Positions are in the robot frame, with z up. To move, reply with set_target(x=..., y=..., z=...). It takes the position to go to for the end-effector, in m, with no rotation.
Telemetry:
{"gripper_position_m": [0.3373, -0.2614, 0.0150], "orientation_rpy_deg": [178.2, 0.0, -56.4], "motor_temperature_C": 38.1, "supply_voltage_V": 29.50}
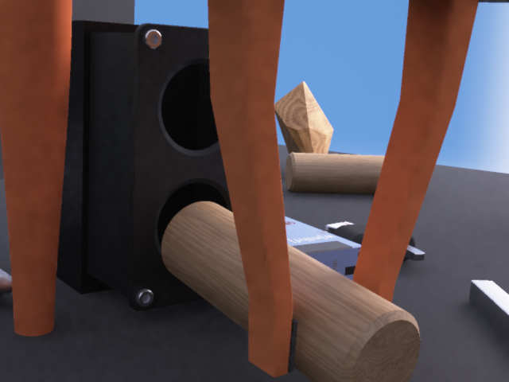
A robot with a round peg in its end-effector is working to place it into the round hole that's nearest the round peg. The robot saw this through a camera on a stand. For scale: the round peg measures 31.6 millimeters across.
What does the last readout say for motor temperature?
38.1 C
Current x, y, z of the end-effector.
[0.3373, -0.2614, 0.0150]
